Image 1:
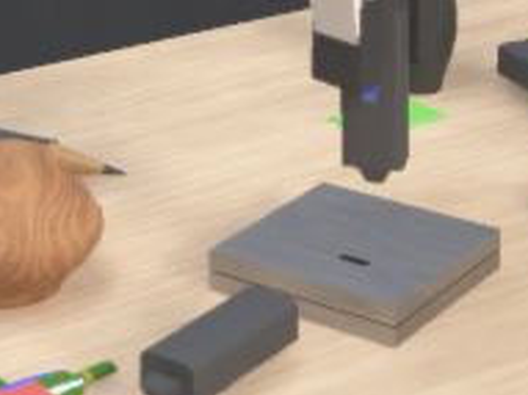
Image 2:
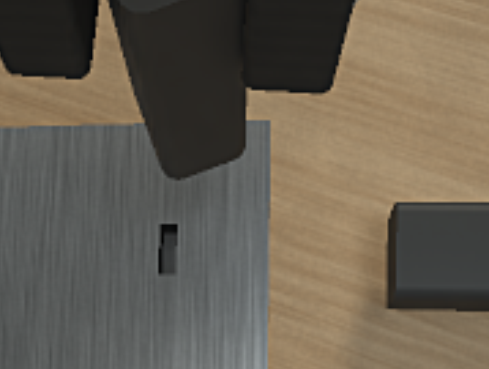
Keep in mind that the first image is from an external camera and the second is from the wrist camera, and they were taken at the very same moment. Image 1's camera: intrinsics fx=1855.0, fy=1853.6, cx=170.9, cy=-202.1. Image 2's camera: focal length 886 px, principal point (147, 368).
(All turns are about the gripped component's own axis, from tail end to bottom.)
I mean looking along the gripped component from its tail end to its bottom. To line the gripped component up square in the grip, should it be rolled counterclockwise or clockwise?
Clockwise

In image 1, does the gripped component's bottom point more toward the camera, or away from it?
Away
